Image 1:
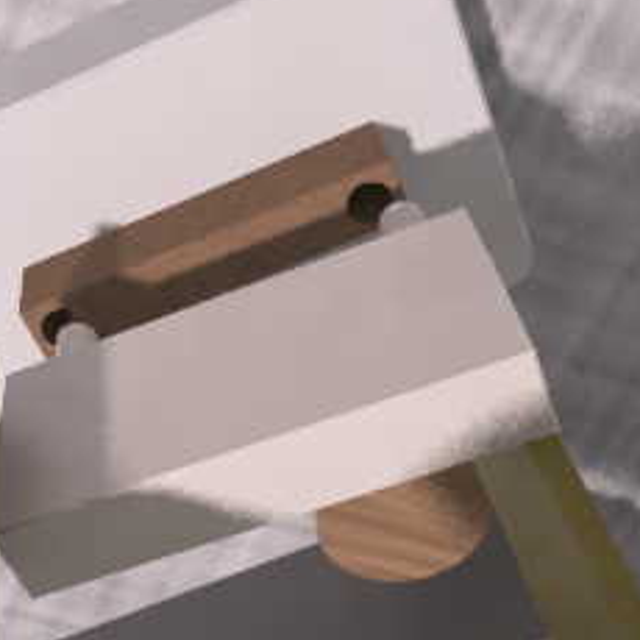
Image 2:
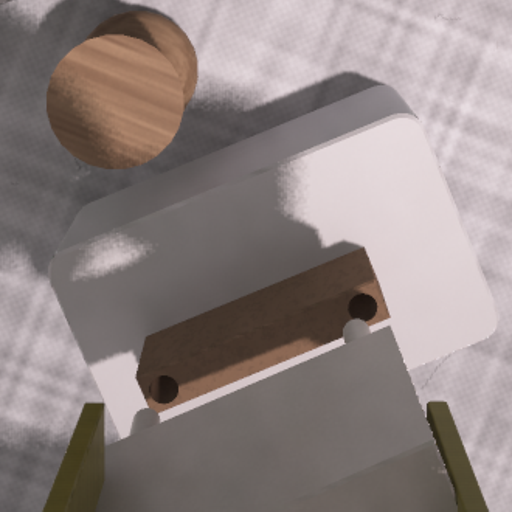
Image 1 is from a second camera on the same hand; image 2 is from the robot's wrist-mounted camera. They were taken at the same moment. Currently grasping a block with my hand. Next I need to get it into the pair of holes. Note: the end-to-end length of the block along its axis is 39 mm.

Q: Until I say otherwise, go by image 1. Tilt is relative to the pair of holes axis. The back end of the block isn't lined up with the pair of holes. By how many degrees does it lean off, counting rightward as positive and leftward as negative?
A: -2°

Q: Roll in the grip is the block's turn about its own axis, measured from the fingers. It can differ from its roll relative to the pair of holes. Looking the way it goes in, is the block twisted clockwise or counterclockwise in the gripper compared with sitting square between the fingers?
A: It's twisted counterclockwise in the gripper.

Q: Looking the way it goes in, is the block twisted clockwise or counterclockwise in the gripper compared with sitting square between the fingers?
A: It's twisted counterclockwise in the gripper.

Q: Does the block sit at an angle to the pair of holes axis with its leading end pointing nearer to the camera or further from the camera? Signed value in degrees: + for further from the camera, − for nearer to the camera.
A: -3

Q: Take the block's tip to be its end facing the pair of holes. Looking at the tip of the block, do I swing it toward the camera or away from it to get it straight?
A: Away

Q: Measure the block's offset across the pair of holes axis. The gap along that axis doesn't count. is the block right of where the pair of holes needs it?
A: yes

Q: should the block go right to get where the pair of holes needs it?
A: no

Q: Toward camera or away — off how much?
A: 0.9 mm toward the camera.

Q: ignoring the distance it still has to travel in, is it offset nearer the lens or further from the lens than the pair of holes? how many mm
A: nearer the lens, 0.9 mm
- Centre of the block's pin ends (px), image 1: (233, 279)
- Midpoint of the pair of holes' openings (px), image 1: (212, 267)
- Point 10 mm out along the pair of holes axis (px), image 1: (218, 306)
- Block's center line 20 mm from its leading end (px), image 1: (247, 374)
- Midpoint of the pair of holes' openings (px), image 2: (263, 348)
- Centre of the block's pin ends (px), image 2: (252, 374)
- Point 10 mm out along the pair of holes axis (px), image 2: (263, 384)
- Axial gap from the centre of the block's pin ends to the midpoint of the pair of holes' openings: 5.7 mm
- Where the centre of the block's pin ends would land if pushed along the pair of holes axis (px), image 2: (252, 354)
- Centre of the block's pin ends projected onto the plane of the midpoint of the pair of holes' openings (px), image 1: (229, 258)

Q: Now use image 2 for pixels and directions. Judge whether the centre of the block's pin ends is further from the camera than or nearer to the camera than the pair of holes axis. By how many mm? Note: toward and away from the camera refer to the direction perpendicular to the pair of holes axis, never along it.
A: 1.3 mm further

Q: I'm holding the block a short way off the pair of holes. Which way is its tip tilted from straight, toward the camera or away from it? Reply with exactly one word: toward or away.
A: away
